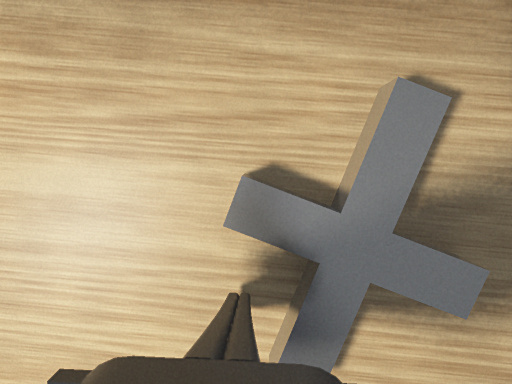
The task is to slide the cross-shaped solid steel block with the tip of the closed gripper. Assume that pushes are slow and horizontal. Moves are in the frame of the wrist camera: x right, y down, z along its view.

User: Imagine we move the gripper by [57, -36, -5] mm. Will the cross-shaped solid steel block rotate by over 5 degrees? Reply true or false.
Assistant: false
